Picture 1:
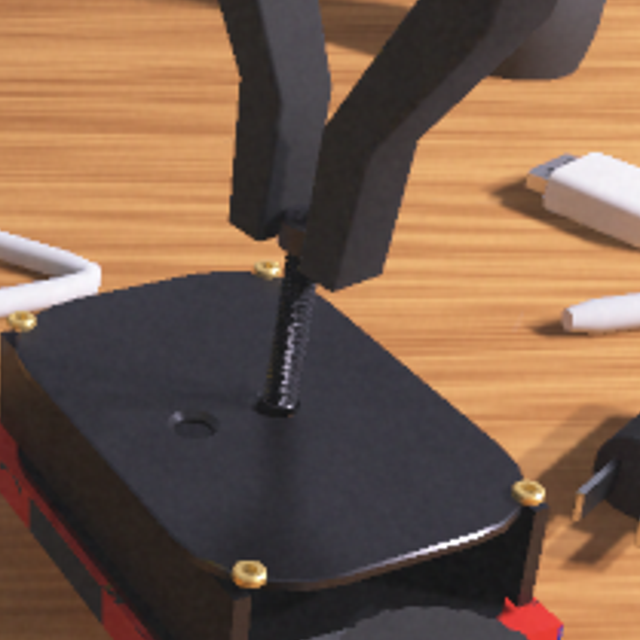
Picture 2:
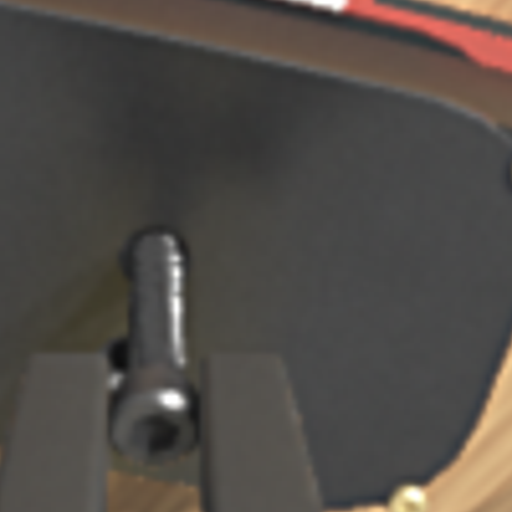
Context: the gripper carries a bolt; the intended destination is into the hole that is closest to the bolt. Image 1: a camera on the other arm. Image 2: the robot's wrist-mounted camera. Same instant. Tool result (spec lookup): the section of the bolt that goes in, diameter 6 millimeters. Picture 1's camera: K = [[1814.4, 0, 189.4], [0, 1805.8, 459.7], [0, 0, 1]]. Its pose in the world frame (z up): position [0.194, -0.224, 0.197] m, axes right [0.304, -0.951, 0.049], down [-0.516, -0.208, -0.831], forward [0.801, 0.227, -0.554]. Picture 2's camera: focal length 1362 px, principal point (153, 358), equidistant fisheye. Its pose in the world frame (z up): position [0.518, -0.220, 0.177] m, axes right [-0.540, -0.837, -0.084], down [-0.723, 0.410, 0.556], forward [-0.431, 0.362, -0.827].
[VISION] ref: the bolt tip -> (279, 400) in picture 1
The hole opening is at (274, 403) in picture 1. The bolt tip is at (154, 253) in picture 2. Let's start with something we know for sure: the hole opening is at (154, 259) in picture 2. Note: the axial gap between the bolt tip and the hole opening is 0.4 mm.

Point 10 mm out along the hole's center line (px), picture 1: (278, 354)
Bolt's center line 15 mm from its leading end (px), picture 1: (291, 328)
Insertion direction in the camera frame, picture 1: [-0.05, 0.83, 0.55]
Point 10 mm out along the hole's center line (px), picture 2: (147, 302)
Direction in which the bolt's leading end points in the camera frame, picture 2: [0.00, -0.55, 0.83]
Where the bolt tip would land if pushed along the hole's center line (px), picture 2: (155, 252)
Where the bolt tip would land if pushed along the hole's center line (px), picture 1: (279, 402)
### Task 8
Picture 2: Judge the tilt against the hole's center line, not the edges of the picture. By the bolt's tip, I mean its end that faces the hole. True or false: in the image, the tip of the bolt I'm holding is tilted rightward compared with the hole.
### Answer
False
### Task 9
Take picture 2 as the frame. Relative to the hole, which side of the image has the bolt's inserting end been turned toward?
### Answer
Left
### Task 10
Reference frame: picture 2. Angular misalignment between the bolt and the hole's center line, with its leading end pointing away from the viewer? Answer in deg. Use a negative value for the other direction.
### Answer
1
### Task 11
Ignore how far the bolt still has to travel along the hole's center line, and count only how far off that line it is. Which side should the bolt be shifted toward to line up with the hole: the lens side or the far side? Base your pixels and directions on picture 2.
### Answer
the far side
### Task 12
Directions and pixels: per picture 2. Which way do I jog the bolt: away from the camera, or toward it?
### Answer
away
